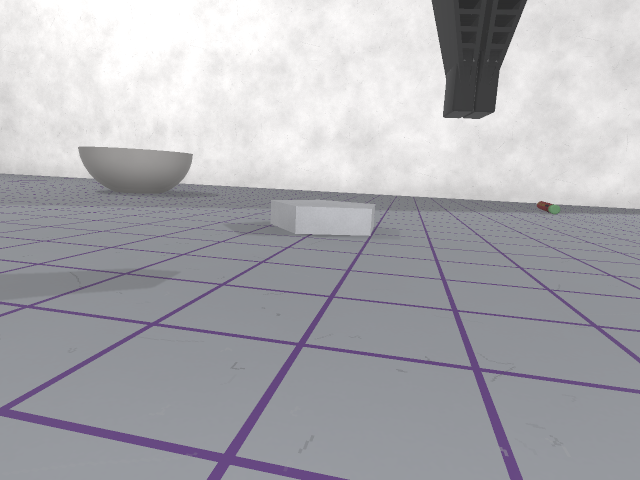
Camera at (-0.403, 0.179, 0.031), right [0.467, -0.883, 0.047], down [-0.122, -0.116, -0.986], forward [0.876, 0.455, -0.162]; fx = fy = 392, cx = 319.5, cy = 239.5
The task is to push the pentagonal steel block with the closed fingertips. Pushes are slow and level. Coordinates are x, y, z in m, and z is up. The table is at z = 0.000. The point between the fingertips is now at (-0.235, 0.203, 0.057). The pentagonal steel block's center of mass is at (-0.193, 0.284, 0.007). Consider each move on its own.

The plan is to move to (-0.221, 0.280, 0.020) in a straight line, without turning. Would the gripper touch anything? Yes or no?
No

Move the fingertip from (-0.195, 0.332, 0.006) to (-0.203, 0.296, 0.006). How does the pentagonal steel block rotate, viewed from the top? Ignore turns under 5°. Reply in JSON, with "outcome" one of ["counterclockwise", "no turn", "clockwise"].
{"outcome": "counterclockwise"}

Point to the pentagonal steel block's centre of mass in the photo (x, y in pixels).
(326, 215)

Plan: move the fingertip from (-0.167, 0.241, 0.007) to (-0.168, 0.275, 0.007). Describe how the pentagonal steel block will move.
It slides, and turns counterclockwise by about 20° (seen from above).

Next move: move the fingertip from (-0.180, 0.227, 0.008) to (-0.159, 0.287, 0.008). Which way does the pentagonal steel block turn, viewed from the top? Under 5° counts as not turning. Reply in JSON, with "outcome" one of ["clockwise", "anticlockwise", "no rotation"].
{"outcome": "anticlockwise"}

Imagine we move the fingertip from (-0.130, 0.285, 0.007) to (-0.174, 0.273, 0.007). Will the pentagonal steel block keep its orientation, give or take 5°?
No

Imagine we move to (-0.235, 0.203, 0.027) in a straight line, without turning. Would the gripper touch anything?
No.

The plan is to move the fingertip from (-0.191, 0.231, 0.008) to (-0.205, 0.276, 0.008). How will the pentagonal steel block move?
It slides, and turns clockwise by about 20° (seen from above).

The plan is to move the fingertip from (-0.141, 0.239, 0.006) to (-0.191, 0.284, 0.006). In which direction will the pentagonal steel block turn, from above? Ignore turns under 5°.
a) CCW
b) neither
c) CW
a
